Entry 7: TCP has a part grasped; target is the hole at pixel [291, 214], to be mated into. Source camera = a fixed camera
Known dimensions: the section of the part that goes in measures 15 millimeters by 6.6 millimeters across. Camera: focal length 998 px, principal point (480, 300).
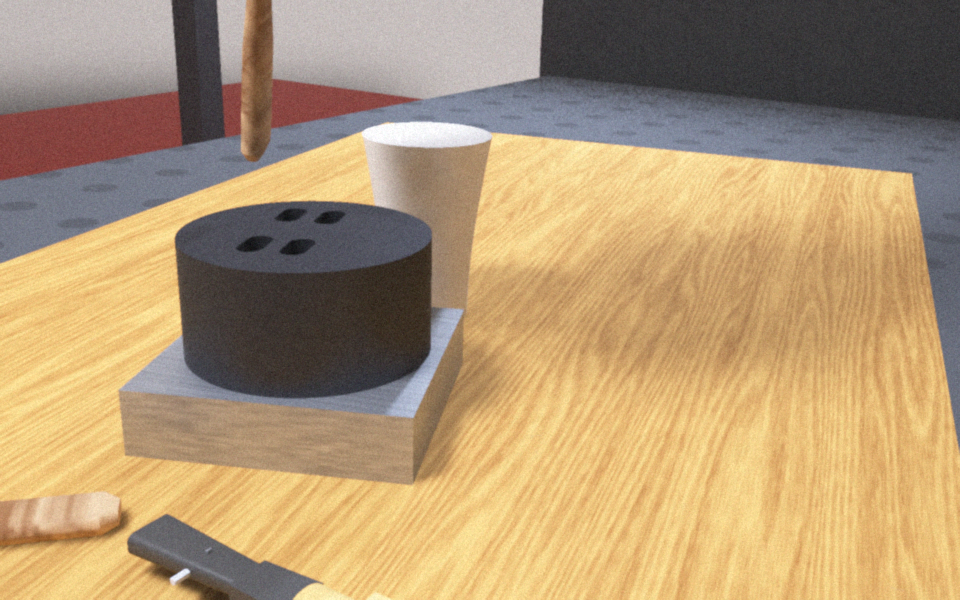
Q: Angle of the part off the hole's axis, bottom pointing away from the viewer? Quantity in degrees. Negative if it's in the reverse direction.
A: 17
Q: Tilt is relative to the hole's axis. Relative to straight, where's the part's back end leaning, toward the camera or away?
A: It's leaning toward the camera.
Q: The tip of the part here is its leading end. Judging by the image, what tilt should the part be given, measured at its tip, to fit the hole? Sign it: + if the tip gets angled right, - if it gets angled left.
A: 4°
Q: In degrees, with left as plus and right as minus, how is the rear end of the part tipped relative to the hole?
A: -4°
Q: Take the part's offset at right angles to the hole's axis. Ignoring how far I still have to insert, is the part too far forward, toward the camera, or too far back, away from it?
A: It's too far back.
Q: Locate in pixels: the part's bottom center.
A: (255, 155)
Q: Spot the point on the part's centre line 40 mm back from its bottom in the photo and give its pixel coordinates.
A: (258, 40)
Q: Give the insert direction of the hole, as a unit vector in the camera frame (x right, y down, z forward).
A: [-0.03, 0.94, 0.34]
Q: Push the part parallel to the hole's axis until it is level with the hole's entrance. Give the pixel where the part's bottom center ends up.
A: (258, 203)
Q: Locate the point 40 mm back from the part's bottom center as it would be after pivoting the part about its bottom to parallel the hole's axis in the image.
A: (249, 30)
